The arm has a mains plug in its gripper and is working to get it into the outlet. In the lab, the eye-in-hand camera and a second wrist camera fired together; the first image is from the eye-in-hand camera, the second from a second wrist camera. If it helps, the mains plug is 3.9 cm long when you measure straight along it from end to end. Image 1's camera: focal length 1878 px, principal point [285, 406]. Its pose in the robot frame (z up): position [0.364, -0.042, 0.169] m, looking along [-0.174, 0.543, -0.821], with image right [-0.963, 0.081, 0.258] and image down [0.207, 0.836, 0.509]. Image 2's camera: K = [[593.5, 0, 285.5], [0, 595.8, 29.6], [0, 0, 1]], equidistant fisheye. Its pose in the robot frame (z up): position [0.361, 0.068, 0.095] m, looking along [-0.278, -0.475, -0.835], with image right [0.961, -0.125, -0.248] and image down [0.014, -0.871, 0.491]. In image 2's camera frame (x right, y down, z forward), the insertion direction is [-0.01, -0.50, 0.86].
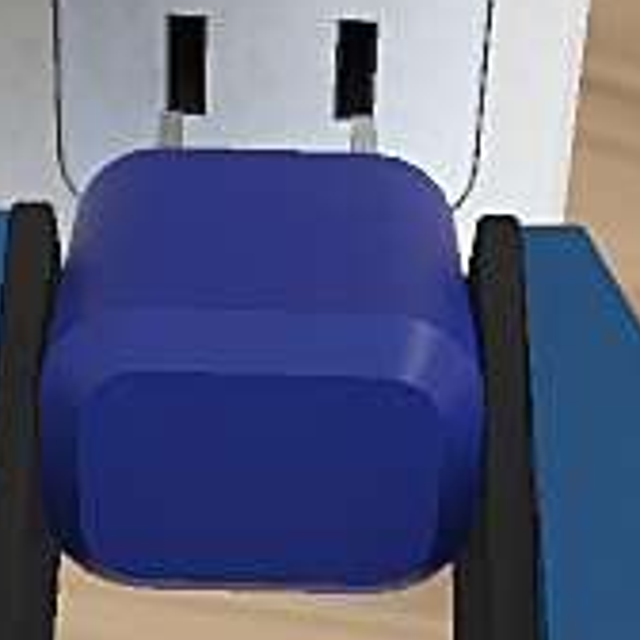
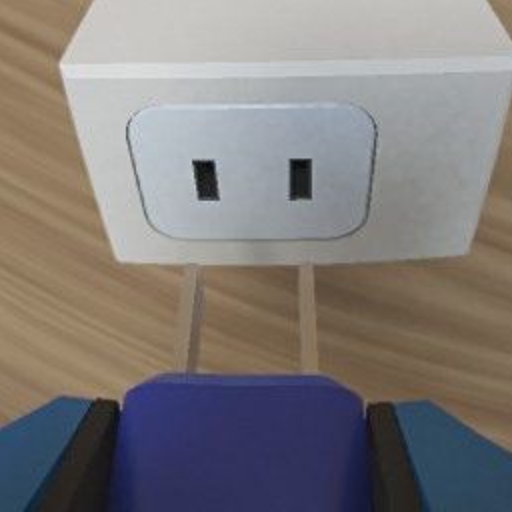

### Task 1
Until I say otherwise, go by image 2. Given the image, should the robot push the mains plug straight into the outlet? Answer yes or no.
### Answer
Yes. It's lined up and straight, so slide it straight in.
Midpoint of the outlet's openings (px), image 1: [270, 68]
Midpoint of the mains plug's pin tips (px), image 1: [266, 156]
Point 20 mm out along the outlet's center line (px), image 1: [267, 180]
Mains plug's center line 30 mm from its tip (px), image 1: [261, 385]
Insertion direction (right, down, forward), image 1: [0.00, -0.52, 0.85]
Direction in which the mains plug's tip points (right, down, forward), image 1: [0.00, -0.52, 0.85]
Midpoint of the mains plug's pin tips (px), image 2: [250, 277]
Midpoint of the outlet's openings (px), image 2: [253, 180]
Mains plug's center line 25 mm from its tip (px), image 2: [243, 486]
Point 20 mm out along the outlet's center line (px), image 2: [248, 305]
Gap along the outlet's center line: 16 mm
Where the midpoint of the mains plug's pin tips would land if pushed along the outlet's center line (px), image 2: [253, 180]
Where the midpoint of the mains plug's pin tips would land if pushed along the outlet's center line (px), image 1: [269, 68]
